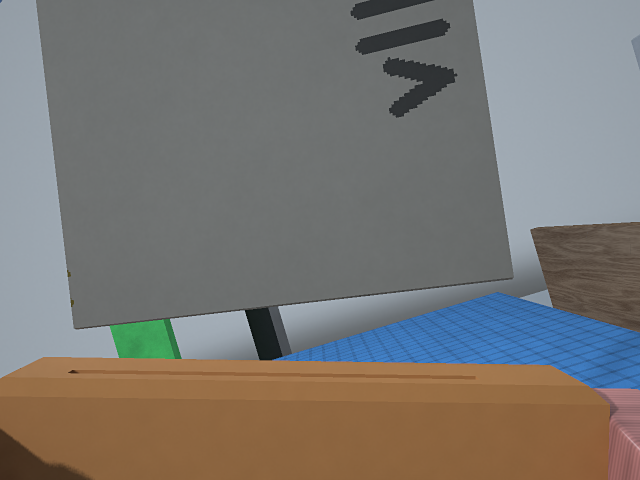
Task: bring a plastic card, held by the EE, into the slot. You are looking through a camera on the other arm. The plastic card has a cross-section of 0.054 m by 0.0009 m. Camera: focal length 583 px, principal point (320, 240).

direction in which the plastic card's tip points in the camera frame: [0.13, 0.99, -0.04]

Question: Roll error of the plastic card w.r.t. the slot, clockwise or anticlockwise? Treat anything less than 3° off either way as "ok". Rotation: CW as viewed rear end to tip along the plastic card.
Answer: clockwise
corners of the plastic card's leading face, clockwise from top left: (82, 328), (87, 327), (500, 280), (500, 280)
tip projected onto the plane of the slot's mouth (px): (267, 399)
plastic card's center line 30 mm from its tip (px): (236, 52)
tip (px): (269, 307)
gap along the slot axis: 10.6 mm

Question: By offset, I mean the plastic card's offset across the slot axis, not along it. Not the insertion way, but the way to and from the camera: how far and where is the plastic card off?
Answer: 11.4 mm too close to the camera

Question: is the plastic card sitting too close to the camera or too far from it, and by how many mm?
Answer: too close to the camera, 11.4 mm
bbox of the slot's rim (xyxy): [70, 369, 476, 379]

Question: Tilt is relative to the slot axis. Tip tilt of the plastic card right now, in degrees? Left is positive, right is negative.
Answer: -9°

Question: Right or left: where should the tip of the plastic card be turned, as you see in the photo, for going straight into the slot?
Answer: left
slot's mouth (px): (275, 374)
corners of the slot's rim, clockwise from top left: (70, 373), (76, 369), (472, 375), (476, 379)
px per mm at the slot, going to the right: 7.4

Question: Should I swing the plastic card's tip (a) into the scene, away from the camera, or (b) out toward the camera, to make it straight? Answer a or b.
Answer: a

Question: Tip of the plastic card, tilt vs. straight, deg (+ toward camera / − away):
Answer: 4°
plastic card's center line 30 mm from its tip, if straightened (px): (275, 45)
